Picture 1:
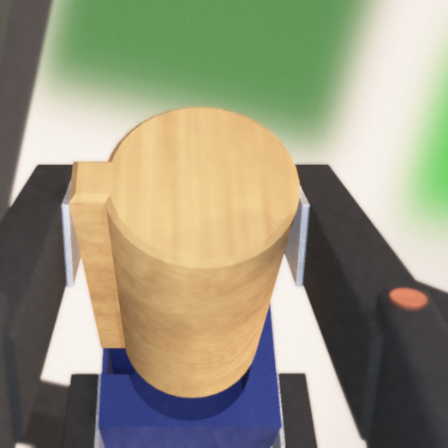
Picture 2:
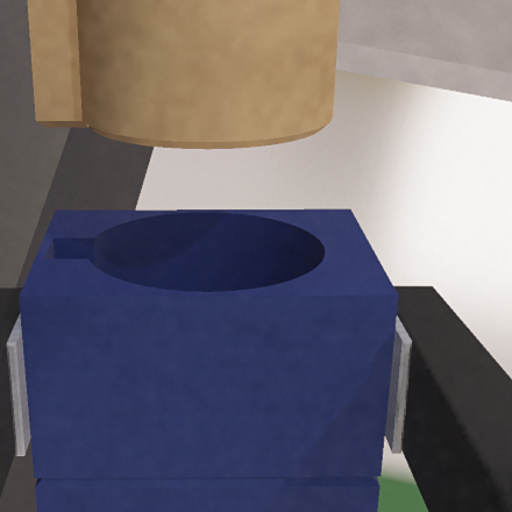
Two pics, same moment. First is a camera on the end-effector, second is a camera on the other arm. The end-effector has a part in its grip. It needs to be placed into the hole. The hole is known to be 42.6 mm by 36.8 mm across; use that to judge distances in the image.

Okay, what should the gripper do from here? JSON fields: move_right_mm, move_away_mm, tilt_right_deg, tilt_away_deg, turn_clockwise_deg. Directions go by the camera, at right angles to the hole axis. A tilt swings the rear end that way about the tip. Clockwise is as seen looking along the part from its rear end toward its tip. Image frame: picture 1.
{"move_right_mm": 0.0, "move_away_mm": 0.0, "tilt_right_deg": 0, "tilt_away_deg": 0, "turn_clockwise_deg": 0}
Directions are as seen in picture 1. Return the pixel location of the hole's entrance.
(188, 358)
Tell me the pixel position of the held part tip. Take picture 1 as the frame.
(190, 332)
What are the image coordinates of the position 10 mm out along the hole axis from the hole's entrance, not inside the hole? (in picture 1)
(189, 345)
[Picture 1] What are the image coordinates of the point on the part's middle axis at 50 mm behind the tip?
(196, 240)
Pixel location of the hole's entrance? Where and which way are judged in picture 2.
(205, 247)
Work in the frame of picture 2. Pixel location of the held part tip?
(206, 121)
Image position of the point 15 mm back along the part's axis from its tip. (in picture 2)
(206, 13)
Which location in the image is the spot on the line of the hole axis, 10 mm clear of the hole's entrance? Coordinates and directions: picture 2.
(205, 184)
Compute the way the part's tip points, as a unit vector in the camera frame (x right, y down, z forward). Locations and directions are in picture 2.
[0.00, 0.91, 0.42]
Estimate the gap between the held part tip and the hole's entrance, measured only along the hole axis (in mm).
19.4 mm
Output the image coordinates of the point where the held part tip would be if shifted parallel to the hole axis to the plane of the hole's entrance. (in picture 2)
(205, 247)
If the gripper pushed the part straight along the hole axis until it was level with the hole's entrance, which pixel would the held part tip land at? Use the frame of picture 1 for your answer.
(188, 358)
